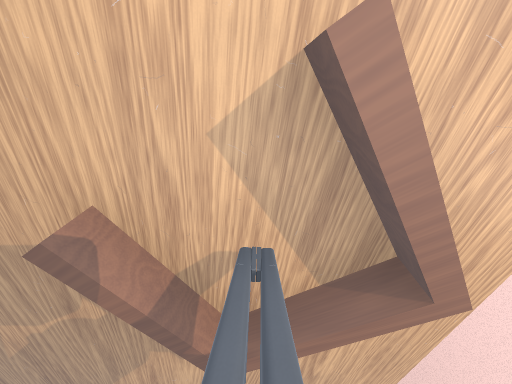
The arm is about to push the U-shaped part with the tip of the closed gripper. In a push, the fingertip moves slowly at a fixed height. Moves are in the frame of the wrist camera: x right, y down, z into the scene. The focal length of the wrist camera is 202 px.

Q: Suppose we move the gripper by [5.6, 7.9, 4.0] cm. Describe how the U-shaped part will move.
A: It slides along with almost no turn.

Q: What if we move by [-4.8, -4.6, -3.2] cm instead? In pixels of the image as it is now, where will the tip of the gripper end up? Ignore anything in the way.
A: [141, 163]

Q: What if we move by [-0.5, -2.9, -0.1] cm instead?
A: [247, 201]

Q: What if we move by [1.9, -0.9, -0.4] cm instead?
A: [291, 237]
